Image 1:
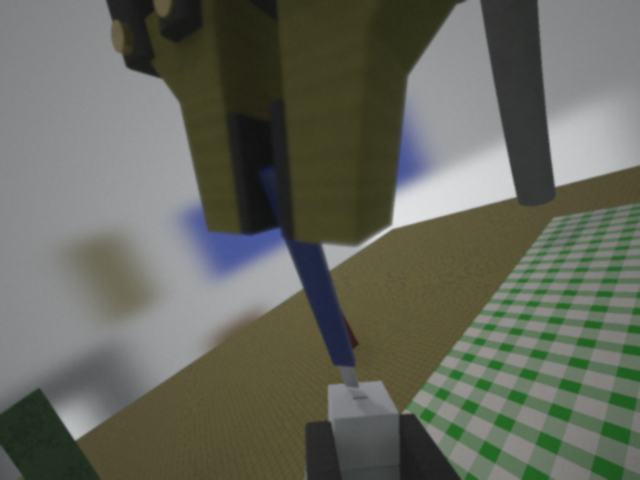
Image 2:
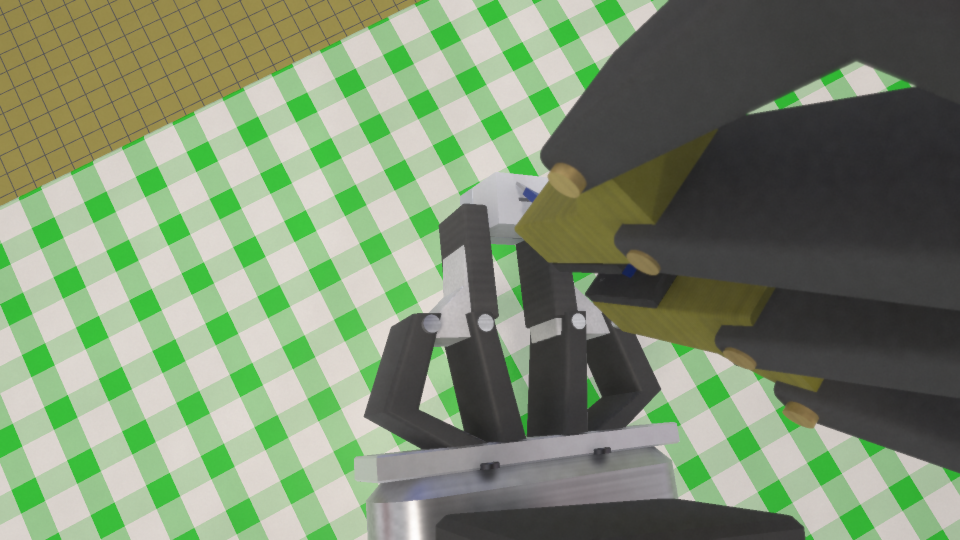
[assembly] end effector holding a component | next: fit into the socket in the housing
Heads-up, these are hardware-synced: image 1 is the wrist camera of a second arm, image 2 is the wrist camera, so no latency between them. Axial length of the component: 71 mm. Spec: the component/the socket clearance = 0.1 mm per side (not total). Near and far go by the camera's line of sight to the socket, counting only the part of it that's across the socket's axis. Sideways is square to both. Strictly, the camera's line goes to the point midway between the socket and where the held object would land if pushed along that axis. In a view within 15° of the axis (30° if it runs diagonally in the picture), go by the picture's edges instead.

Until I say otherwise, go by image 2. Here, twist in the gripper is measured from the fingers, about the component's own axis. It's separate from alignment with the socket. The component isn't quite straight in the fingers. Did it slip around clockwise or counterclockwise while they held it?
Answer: It slipped around counterclockwise, 16 degrees.
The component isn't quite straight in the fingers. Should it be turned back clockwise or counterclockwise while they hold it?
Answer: It should be turned back clockwise, 16 degrees.
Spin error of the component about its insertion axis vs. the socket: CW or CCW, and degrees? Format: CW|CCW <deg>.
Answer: CW 22
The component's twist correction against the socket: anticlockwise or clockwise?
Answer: The twist correction is anticlockwise.
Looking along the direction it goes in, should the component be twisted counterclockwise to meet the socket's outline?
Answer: Yes.
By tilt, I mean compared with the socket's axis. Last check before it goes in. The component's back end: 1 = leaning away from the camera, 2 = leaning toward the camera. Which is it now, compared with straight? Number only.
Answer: 2
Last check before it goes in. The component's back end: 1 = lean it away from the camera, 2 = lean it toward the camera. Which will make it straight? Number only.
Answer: 1
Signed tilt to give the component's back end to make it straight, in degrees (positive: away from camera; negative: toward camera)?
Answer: +29°
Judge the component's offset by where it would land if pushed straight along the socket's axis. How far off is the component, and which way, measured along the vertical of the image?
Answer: 3.7 mm toward the top
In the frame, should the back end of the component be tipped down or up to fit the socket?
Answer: up
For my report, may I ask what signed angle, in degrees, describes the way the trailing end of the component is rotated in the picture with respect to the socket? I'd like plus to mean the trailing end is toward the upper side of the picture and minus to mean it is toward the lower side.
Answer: -17°
